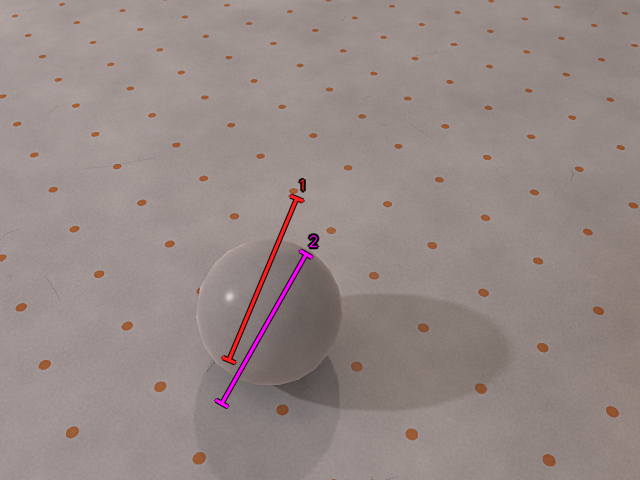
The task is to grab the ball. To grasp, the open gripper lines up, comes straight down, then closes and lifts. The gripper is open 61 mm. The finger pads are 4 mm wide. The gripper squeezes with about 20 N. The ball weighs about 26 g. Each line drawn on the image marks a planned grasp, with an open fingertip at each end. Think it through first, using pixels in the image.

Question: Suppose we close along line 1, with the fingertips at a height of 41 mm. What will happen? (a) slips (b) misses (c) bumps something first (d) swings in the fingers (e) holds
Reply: Open fingertips: [228, 360] and [296, 198]
Way in: clear.
The fingers overlap it by 2 mm from their tips.
They meet a corner or a slope.
That's too steep for friction to hold.
Answer: a
